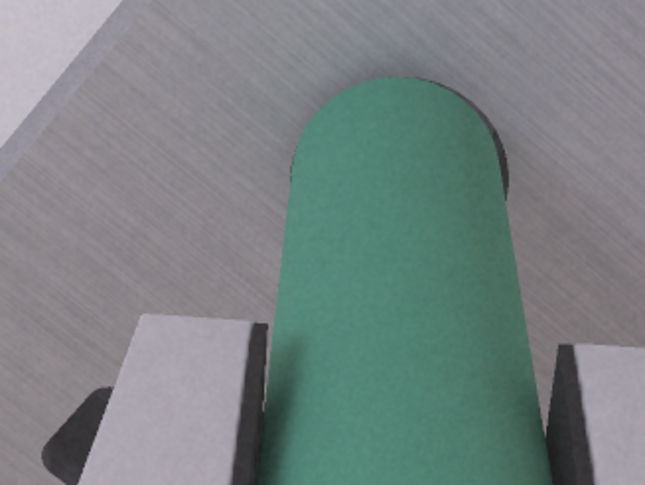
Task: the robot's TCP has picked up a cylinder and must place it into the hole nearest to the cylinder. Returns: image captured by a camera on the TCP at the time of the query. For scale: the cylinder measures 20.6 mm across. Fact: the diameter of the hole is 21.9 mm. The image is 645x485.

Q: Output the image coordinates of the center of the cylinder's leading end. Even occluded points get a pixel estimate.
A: (395, 170)

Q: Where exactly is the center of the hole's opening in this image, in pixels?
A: (399, 182)

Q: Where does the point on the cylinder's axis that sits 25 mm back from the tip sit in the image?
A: (397, 263)

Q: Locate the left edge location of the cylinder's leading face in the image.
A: (312, 173)

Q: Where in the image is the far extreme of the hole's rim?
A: (401, 282)

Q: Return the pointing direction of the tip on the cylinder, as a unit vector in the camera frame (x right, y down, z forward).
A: [0.06, -0.42, 0.91]

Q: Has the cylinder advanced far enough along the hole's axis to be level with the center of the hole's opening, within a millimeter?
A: yes

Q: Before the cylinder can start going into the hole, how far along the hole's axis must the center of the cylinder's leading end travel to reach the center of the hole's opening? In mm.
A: 0.1 mm

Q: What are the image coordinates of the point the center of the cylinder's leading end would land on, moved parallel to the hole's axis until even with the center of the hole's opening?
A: (395, 170)

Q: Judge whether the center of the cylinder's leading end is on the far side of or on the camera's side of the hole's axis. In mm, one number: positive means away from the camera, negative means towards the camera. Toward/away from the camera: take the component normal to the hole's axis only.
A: -1.3

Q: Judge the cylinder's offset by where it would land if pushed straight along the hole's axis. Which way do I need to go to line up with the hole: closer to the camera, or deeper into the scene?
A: Deeper into the scene.

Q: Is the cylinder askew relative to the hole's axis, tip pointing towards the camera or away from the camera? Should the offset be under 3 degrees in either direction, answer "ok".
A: ok
